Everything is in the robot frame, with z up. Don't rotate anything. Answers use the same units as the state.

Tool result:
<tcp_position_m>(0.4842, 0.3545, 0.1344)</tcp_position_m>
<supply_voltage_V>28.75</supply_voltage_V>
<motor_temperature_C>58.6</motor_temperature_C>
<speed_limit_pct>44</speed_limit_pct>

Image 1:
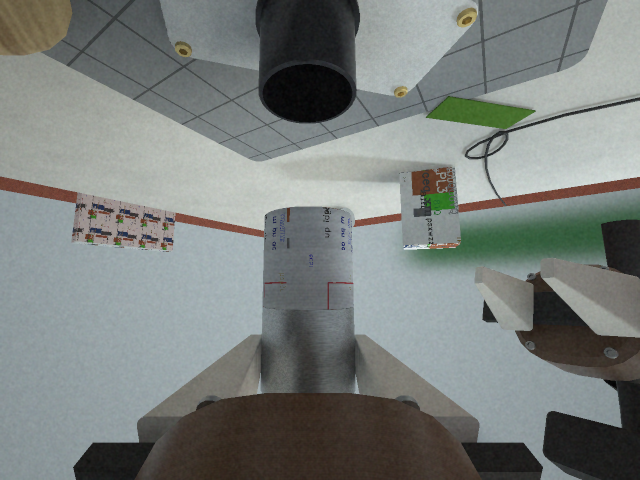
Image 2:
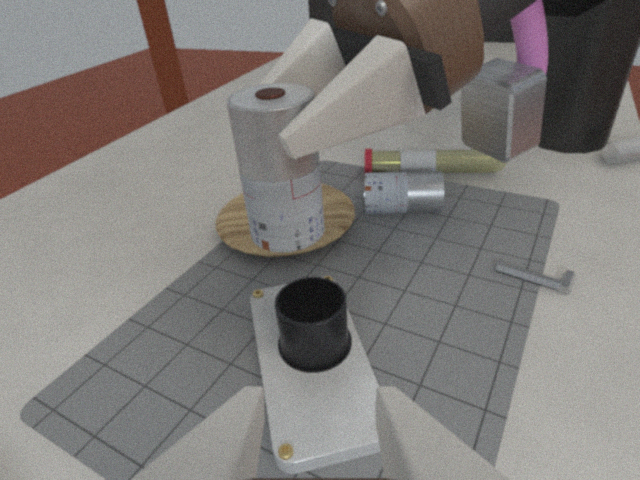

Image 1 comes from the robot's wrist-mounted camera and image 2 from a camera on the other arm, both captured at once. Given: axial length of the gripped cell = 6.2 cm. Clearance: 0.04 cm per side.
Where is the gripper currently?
(0.4842, 0.3545, 0.1344)

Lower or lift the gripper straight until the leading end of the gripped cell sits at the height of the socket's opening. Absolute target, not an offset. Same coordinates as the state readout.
(0.4842, 0.3545, 0.0895)

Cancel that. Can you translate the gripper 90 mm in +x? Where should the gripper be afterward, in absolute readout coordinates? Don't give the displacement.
(0.5742, 0.3545, 0.1344)
